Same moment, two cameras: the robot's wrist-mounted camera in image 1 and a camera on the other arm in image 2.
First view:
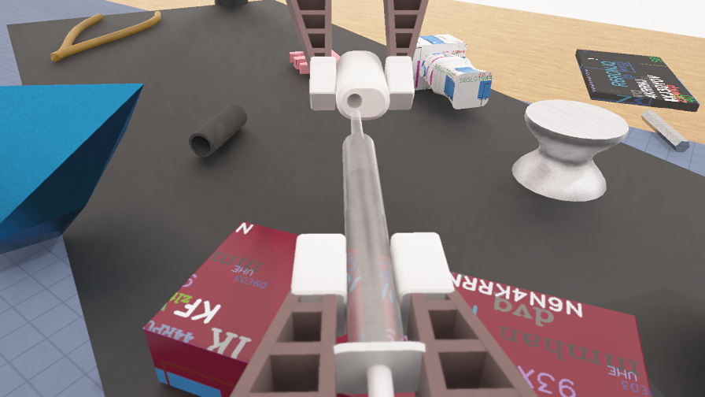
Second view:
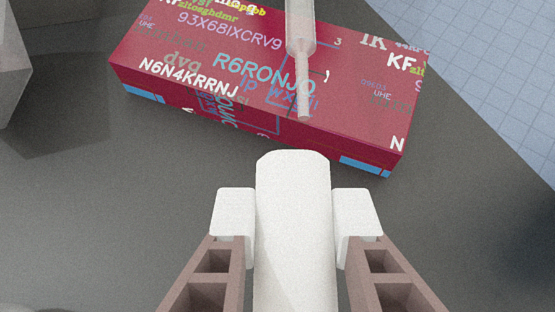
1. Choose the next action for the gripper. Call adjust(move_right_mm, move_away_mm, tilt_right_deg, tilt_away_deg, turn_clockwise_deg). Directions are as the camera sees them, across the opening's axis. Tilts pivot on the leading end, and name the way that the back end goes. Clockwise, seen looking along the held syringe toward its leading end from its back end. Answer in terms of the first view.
adjust(0.1, 0.1, 0, 0, 0)

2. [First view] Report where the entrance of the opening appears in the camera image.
x=354, y=101

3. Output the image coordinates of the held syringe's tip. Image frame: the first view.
x=355, y=114

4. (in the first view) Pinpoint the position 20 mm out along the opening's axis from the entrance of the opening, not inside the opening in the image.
x=356, y=124

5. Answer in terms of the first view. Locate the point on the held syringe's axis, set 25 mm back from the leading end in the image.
x=358, y=148

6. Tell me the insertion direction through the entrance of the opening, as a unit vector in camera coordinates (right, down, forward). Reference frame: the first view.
[-0.03, -0.54, 0.84]

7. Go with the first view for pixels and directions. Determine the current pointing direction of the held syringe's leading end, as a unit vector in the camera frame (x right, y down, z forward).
[-0.03, -0.54, 0.84]

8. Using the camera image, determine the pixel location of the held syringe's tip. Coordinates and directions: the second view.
x=303, y=118

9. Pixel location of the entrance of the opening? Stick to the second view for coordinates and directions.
x=304, y=157

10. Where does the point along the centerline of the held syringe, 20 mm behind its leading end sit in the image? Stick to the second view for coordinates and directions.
x=301, y=59

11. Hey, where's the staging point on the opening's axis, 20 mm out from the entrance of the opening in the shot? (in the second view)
x=302, y=93

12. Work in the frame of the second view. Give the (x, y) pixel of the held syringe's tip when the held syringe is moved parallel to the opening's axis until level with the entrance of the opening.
x=305, y=157

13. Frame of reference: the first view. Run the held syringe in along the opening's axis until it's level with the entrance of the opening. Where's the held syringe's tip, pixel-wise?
x=354, y=100
